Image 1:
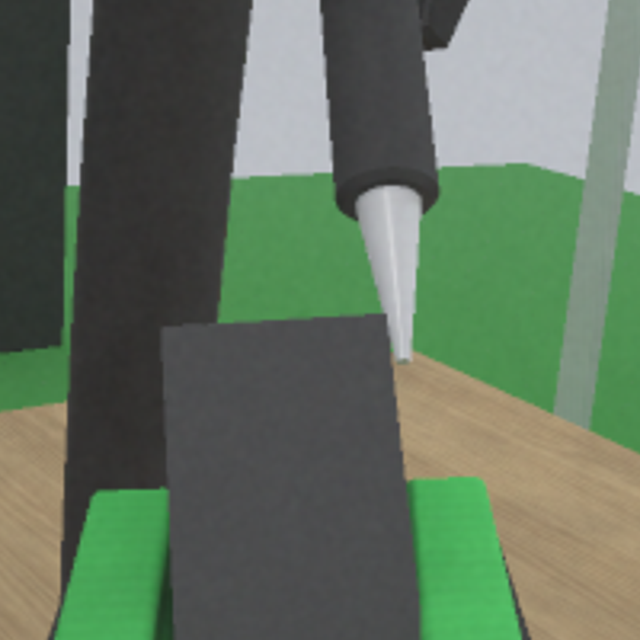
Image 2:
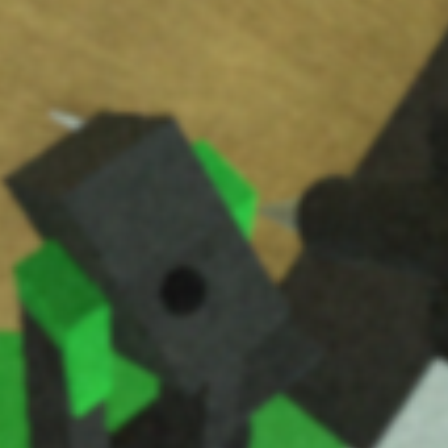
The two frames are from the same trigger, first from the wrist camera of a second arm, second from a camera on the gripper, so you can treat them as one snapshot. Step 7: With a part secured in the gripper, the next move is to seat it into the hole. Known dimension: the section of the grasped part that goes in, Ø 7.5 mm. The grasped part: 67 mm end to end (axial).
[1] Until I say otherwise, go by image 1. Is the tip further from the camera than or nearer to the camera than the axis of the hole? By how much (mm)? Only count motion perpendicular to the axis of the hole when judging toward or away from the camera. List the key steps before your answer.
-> Image 1: tip at [403, 361], hole at [249, 379]
Image 2: tip at [262, 210], hole at [183, 291]
Let g be the gap along the axis, d the offset away from image 1's camera, and s the offset to the right in image 1
s ≈ 16.2 mm
In image 1 it looks 0.7 mm out along the axis: 0.92 g - 0.39 d + 0.02 s = 0.7
In image 2 it looks -15.8 mm across the axis (down is positive): -0.61 d - 0.79 s = -15.8
Solving: g = 2.5 mm, d = 4.9 mm
So: 4.9 mm further
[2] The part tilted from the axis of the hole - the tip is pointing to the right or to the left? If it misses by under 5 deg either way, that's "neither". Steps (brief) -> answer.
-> Tip at [403, 361]
30 mm back along its center line: [381, 130]
If it were straight, that would be at [375, 124]
The difference has a component of 5.6 px to the right
At about 8.63 px/mm, that's 5.6 / 8.63 = 0.6 mm
Its back end leans asin(0.6 / 30) = 1° that way, so its tip points to the left
So: neither
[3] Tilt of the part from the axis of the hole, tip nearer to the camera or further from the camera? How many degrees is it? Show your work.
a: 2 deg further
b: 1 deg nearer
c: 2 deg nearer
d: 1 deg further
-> Tip at [403, 361]
30 mm back along its center line: [381, 130]
If it were straight, that would be at [375, 124]
The difference has a component of 6.2 px further from the camera
At about 4.74 px/mm, that's 6.2 / 4.74 = 1.3 mm
Its back end leans asin(1.3 / 30) = 2° that way, so its tip points nearer to the camera
So: c
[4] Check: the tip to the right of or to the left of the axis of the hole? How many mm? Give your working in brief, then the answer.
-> Tip at [403, 361], hole at [249, 379]
Gap along the axis ≈ 2.4 mm
Pushed straight in, it lands at [405, 382]
Its miss has a component of 155.7 px to the right
Scale that way ≈ 9.6 px/mm
Offset = 155.7 / 9.6 = 16.2 mm
So: 16.2 mm right
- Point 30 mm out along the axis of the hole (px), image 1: [231, 131]
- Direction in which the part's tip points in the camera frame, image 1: [0.08, 0.89, -0.44]
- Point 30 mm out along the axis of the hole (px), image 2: [278, 328]
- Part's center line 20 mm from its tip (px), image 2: [328, 217]
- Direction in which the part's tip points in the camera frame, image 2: [-0.46, 0.05, 0.89]
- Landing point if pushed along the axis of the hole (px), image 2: [254, 208]
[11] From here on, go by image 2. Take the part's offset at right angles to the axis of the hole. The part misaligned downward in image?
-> No
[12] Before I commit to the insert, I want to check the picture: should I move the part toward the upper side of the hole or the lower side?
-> Move it toward the lower side in the picture.
